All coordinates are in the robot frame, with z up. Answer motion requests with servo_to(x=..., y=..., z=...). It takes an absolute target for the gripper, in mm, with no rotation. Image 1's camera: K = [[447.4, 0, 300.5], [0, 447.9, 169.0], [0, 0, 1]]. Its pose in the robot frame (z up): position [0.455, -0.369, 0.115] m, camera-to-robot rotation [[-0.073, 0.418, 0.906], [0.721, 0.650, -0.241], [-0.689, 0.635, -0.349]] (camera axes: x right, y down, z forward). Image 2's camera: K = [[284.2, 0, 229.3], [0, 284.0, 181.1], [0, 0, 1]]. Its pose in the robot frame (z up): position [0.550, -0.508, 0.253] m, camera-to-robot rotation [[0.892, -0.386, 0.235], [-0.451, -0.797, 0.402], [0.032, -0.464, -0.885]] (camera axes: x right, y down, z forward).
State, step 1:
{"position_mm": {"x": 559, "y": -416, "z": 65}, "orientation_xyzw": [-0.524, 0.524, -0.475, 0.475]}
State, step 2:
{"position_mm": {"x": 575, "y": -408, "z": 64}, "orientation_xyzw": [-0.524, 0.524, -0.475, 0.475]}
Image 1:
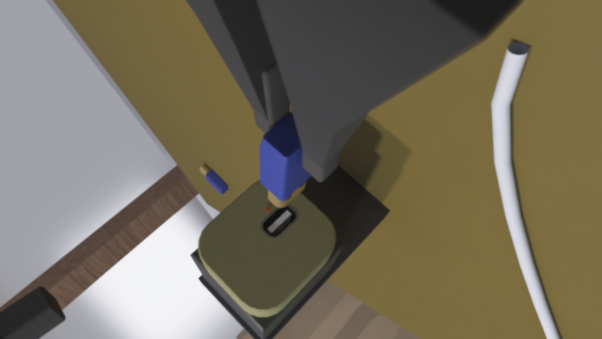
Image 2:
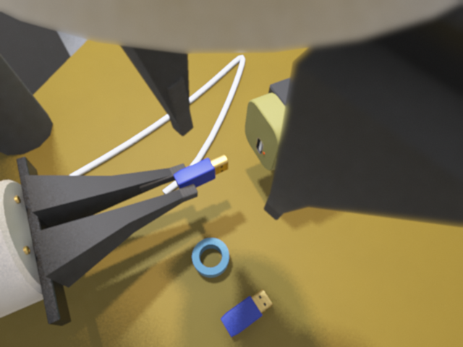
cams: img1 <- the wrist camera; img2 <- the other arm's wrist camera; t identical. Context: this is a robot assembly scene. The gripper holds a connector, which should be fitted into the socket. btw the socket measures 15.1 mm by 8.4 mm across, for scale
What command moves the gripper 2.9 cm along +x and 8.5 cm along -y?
servo_to(x=604, y=-493, z=64)
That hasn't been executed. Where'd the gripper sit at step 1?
{"x": 559, "y": -416, "z": 65}
